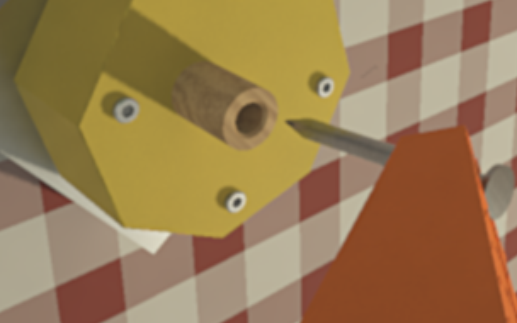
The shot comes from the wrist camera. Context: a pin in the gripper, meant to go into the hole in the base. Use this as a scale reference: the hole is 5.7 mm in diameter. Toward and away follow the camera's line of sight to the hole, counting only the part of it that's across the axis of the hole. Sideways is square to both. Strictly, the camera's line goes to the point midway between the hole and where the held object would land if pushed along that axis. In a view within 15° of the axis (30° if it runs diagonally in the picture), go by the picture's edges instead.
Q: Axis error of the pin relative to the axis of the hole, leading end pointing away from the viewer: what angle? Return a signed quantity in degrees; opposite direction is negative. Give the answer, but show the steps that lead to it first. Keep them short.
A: Leading end at [286, 121]
30 mm back along its center line: [426, 168]
If it were straight, that would be at [416, 190]
The difference has a component of 0.0 px away from the viewer
At about 3.99 px/mm, that's 0.0 / 3.99 = 0.0 mm
Its back end leans asin(0.0 / 30) = 0° that way
So: 0
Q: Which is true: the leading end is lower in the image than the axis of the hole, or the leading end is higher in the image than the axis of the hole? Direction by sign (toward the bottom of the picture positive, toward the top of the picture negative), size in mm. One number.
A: -2.5
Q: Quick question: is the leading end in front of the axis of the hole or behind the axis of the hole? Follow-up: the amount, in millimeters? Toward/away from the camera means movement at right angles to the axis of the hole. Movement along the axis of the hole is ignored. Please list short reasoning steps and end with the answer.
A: Leading end at [286, 121], hole at [251, 119]
Gap along the axis ≈ 4.5 mm
Pushed straight in, it lands at [269, 112]
Its miss has a component of 12.5 px away from the viewer
Scale that way ≈ 4.36 px/mm
Offset = 12.5 / 4.36 = 2.9 mm
So: behind, 2.9 mm
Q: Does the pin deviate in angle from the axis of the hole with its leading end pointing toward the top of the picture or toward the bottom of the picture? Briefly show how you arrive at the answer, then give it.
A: Leading end at [286, 121]
30 mm back along its center line: [426, 168]
If it were straight, that would be at [416, 190]
The difference has a component of 24.0 px toward the top of the picture
At about 7.01 px/mm, that's 24.0 / 7.01 = 3.4 mm
Its back end leans asin(3.4 / 30) = 7° that way, so its leading end points toward the bottom of the picture
So: down
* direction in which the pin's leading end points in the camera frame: [-0.79, -0.16, 0.60]
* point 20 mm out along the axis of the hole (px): [330, 162]
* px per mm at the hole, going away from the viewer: 4.4
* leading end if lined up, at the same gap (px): [267, 128]
